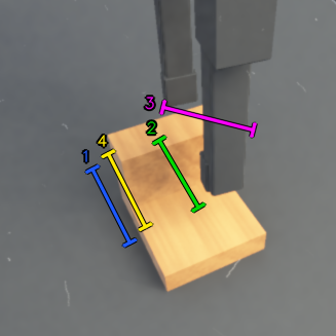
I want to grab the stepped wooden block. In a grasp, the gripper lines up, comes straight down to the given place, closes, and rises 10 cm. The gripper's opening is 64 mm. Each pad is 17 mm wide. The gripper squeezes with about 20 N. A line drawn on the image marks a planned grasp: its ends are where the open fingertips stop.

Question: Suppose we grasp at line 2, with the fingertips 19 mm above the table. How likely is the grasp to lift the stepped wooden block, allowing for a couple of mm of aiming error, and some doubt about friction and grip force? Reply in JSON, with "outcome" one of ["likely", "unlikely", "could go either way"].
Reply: {"outcome": "likely"}
